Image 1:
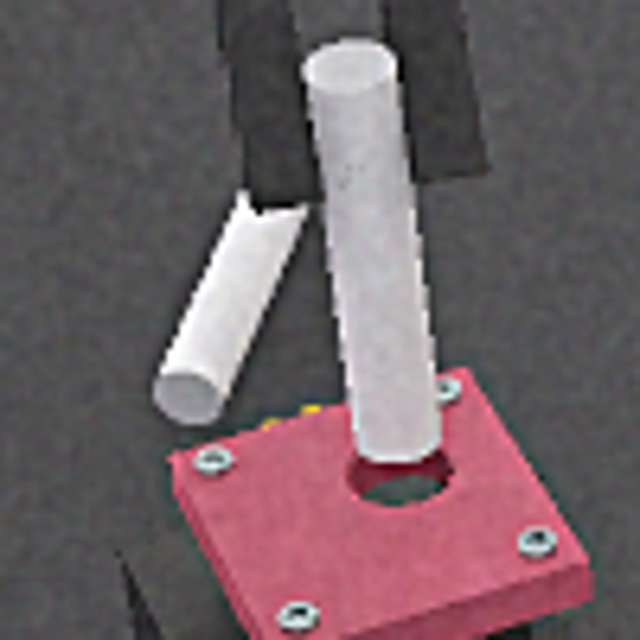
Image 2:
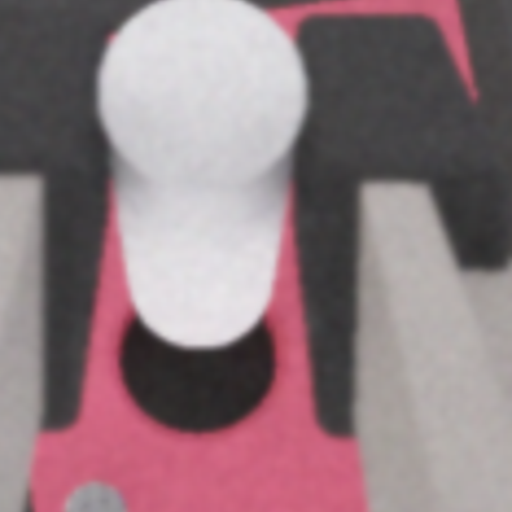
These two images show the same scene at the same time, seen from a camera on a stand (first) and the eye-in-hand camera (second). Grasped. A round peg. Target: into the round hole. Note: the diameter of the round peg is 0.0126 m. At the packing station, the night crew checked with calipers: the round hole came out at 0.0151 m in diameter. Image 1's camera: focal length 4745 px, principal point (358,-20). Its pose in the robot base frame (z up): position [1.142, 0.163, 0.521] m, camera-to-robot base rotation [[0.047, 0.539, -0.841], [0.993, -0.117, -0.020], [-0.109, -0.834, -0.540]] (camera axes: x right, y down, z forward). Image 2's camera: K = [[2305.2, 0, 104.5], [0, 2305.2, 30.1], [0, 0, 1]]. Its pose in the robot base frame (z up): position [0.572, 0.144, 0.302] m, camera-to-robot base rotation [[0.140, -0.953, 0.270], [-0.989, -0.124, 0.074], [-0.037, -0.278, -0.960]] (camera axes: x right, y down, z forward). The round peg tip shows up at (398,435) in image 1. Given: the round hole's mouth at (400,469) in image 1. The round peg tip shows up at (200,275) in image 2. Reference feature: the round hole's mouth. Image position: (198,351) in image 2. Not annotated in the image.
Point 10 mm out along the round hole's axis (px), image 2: (198,334)
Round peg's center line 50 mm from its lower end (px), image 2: (201,145)
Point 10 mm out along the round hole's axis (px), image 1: (393,416)
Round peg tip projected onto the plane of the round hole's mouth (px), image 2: (200,295)
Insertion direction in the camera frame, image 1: [0.11, 0.83, 0.54]

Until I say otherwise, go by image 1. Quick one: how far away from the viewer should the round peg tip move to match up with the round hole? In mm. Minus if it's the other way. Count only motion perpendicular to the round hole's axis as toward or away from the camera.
5.2

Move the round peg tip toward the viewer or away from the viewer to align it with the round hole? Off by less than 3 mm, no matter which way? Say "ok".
Away
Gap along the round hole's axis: 10.3 mm
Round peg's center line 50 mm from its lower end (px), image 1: (361,153)

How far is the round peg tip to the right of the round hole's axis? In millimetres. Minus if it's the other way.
0.3
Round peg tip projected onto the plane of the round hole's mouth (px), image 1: (406,491)

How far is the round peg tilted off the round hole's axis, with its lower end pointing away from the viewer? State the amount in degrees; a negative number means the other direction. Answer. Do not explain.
0
